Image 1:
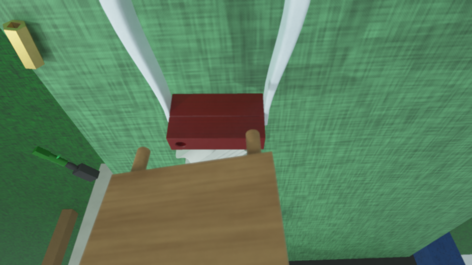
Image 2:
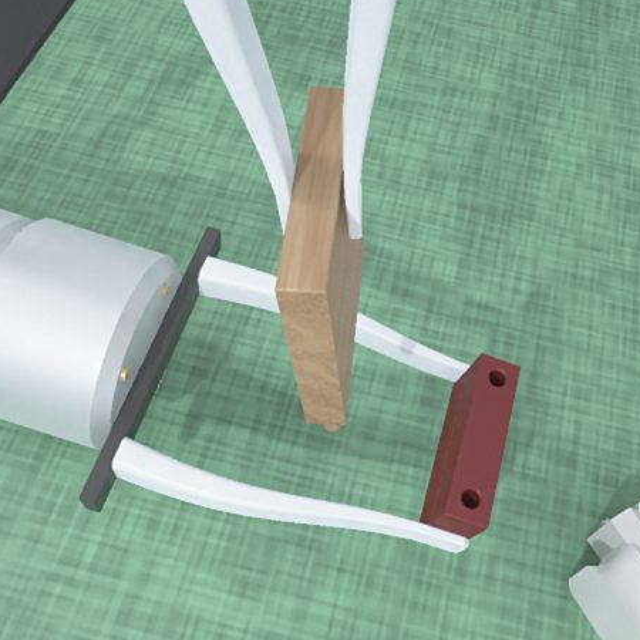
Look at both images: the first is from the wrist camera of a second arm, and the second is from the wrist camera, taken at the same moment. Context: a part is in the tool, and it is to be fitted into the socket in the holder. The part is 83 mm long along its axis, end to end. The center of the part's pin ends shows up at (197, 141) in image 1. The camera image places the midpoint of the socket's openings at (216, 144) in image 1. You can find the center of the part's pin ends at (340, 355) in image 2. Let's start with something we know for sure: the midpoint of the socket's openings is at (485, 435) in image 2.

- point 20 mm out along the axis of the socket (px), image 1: (215, 174)
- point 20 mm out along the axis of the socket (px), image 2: (506, 417)
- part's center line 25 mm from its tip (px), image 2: (335, 313)
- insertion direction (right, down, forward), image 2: [-0.24, 0.45, 0.86]
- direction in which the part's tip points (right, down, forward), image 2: [0.02, 0.54, 0.84]
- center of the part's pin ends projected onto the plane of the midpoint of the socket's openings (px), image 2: (324, 386)
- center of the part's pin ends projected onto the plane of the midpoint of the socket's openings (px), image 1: (201, 86)

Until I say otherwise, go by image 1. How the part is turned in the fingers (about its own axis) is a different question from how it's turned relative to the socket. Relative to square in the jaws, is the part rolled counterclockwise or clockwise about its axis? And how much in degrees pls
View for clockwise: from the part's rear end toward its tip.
clockwise, 6 degrees

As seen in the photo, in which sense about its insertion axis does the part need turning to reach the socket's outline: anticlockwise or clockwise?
clockwise

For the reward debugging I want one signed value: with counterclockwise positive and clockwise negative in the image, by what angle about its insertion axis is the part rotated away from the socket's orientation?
11°

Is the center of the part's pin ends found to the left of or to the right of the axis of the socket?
left

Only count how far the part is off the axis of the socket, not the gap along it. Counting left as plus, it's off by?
9.7 mm

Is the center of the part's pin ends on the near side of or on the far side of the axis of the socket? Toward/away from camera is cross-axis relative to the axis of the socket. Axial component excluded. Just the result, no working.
near side

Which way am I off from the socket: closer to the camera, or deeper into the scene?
Closer to the camera.

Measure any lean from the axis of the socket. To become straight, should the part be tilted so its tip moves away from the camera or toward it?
It should be tilted so its tip moves toward the camera.

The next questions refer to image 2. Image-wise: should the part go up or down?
Down

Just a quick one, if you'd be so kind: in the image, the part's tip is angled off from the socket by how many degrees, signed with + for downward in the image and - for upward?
+5°

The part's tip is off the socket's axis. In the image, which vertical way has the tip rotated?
Down

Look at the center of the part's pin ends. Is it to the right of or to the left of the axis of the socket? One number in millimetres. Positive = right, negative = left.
-56.6

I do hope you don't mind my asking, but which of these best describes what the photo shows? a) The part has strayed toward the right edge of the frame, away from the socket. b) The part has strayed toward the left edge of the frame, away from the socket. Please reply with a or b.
b
